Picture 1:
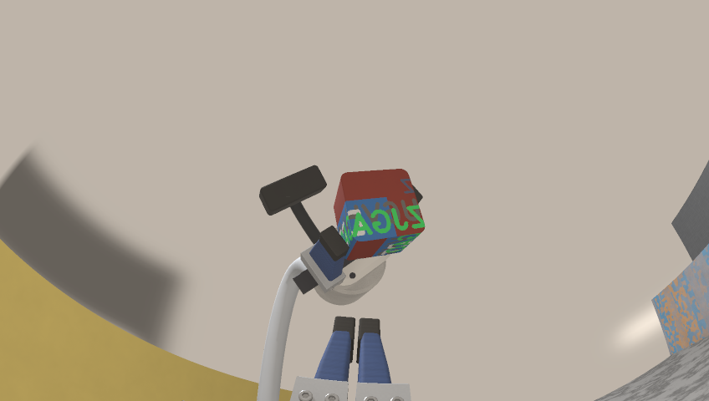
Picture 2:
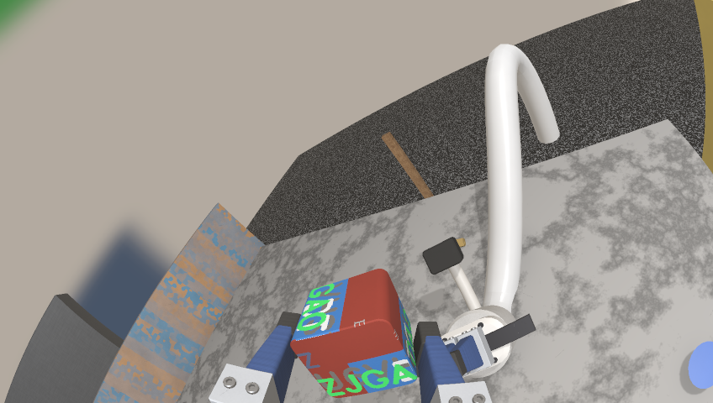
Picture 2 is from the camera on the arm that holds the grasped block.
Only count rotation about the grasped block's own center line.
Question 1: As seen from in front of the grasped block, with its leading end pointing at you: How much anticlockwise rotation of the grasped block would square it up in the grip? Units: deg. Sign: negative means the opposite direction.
26.0

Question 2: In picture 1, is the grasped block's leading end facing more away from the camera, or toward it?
toward

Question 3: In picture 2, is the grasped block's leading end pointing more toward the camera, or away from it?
away
